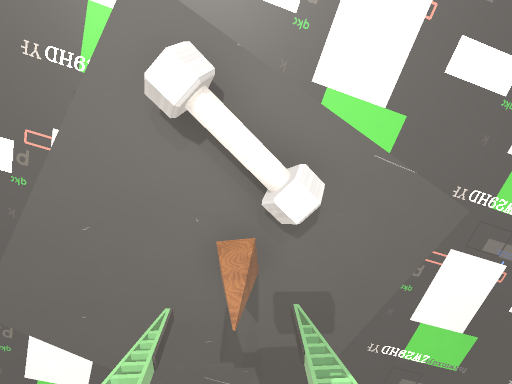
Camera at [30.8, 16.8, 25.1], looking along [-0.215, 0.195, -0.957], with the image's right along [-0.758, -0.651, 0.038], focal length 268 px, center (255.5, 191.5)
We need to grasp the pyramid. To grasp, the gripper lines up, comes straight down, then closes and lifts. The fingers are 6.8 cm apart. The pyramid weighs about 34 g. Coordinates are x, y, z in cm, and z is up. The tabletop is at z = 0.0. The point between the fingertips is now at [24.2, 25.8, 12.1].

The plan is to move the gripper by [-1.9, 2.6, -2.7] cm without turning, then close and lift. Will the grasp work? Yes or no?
Yes

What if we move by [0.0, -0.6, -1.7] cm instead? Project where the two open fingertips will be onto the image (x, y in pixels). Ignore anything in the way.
[186, 288] and [293, 285]

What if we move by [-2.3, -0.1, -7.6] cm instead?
[218, 263] and [296, 261]

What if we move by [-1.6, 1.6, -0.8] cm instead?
[182, 333] and [289, 329]

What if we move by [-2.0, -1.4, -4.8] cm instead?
[222, 270] and [312, 267]

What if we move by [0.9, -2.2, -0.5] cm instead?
[186, 274] and [304, 270]

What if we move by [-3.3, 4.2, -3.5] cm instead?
[188, 338] and [277, 334]

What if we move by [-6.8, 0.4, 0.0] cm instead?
[258, 373] and [363, 368]

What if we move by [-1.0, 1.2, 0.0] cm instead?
[175, 336] and [289, 332]
